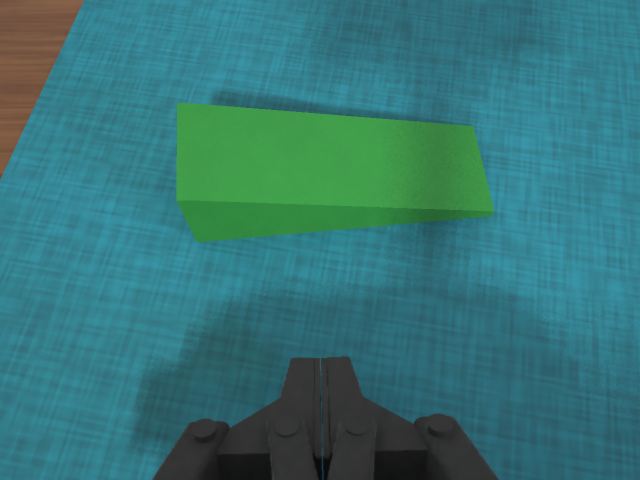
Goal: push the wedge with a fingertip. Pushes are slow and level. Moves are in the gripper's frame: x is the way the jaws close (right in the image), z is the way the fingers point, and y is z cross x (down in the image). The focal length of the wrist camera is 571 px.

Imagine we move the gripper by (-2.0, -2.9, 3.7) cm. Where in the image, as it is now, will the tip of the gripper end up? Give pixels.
(240, 197)

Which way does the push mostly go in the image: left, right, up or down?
up

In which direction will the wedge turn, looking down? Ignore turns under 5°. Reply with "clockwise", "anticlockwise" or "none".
clockwise
